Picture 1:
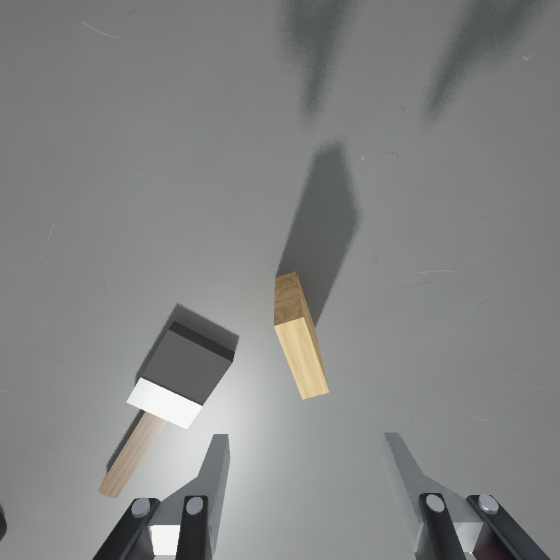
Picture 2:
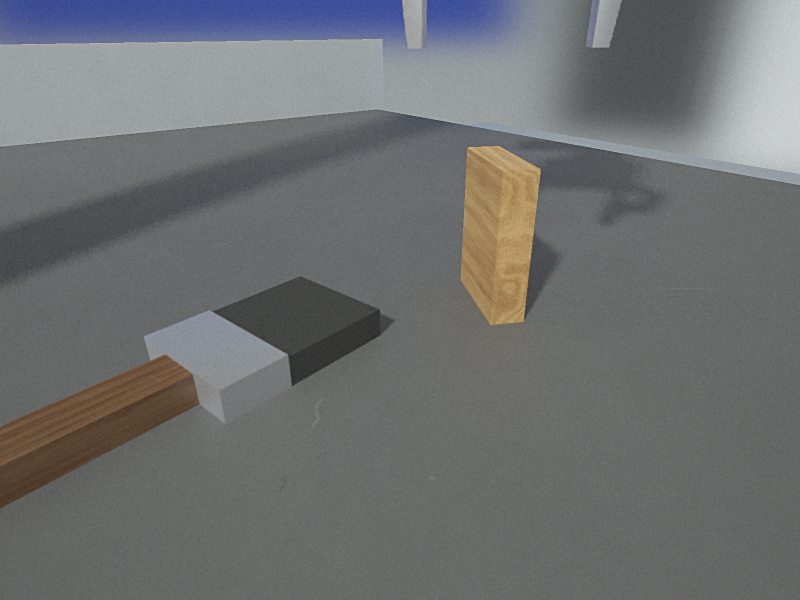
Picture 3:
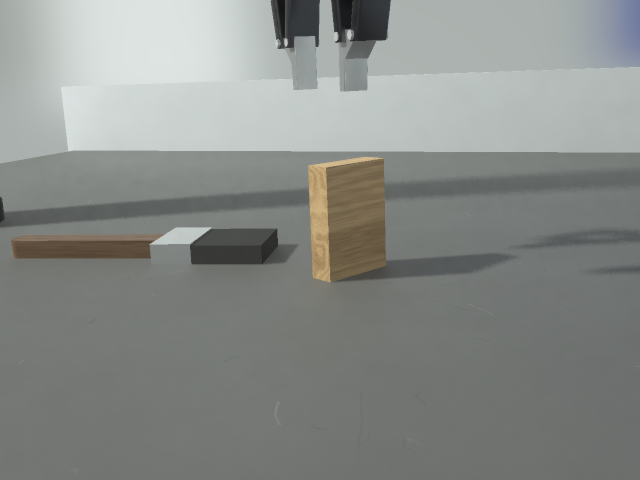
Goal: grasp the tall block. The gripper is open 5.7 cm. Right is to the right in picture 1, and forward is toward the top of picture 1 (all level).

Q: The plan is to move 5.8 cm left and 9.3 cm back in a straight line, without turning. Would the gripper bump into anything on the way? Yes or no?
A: No
